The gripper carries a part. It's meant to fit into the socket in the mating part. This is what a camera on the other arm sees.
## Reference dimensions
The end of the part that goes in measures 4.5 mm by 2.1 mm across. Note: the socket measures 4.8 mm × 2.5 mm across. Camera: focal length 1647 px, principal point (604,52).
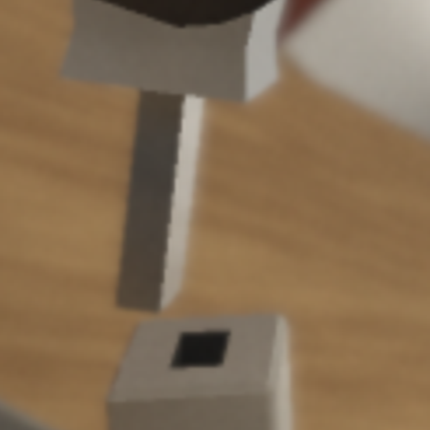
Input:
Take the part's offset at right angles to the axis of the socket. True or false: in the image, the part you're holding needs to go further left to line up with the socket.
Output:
False

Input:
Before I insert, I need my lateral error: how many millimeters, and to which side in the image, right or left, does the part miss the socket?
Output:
2.3 mm, left

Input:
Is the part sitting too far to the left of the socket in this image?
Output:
Yes

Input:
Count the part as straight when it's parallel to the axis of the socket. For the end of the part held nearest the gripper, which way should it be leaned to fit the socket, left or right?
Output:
left
